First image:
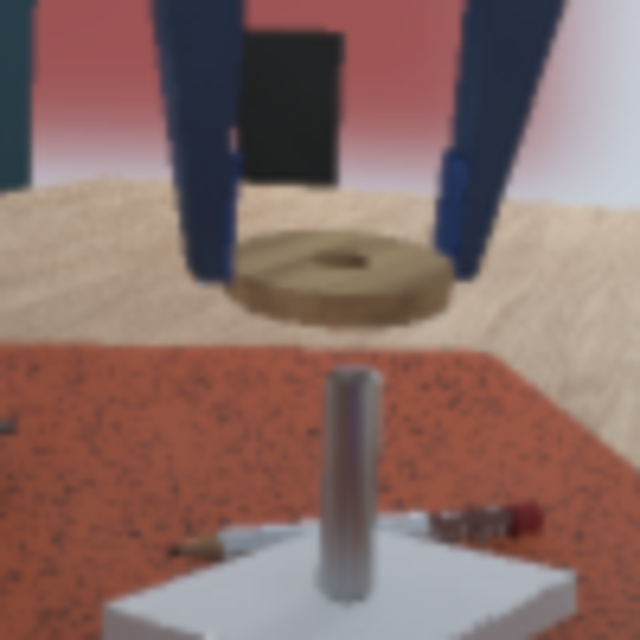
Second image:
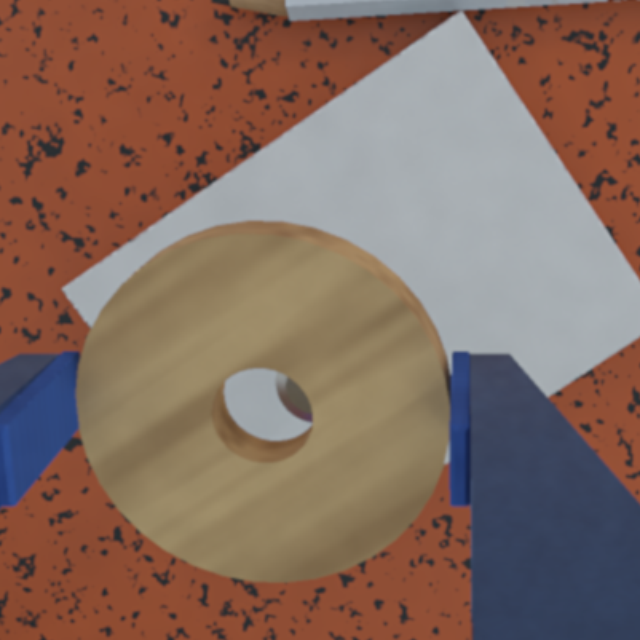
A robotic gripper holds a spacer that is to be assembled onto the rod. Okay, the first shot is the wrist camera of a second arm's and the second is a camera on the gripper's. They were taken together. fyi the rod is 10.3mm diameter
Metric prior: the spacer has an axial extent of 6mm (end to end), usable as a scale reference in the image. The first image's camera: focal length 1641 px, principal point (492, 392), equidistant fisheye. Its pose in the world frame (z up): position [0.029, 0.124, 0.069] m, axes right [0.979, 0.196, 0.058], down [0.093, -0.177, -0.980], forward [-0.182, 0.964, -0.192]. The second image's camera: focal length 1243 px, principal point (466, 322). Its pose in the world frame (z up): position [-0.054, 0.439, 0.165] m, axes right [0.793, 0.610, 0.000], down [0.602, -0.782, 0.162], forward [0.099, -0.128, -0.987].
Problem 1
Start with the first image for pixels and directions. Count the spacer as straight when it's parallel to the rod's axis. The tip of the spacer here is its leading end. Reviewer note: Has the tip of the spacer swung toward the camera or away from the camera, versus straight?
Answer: The tip has swung 9° away from the camera.
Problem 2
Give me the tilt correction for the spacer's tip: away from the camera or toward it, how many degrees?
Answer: Toward the camera, 9°
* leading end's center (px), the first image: (337, 293)
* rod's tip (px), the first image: (354, 368)
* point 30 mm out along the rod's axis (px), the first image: (361, 200)
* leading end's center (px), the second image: (273, 395)
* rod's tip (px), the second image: (315, 385)
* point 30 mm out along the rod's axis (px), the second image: (279, 449)
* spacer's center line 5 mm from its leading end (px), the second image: (264, 412)
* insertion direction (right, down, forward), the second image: [0.00, -0.16, 0.99]
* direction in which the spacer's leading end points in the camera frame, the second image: [0.04, -0.32, 0.95]
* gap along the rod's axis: 13.4 mm
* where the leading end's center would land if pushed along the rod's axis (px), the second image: (289, 371)
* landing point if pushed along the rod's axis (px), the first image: (334, 367)
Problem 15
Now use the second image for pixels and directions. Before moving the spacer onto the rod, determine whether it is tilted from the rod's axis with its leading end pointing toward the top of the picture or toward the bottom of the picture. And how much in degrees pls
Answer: 9° up
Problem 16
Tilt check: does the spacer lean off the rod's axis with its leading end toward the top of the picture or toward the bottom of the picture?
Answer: up
